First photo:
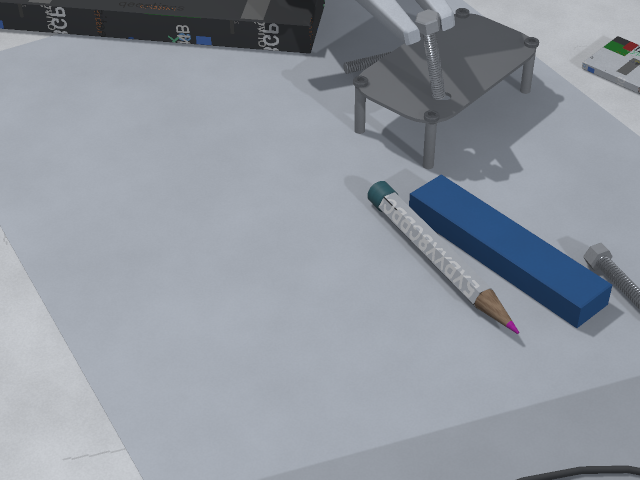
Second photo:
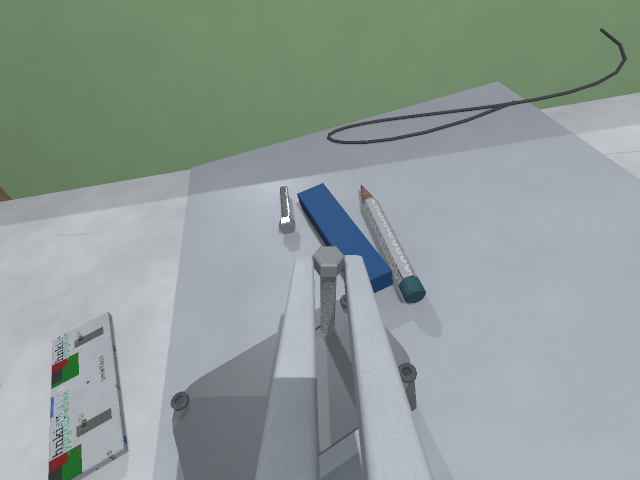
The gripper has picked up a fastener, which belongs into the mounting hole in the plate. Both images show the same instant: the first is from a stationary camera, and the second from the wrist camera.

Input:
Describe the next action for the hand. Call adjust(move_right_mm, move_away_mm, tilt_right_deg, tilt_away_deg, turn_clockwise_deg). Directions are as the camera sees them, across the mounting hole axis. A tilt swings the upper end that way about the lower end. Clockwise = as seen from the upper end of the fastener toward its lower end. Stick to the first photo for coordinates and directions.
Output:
adjust(2.3, 1.2, 10, 6, 0)
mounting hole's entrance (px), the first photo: (444, 96)
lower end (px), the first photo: (439, 96)
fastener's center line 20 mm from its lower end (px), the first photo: (433, 60)
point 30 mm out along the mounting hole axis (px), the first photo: (448, 38)
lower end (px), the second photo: (327, 329)
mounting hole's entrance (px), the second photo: (321, 331)
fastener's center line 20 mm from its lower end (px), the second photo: (327, 299)
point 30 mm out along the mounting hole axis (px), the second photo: (305, 285)
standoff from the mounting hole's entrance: 1 mm
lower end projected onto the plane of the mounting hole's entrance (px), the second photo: (327, 330)
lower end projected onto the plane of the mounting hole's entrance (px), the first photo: (439, 97)
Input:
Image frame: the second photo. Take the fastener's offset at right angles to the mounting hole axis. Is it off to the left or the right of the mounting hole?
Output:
right
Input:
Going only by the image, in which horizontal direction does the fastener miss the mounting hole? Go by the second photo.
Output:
Rightward
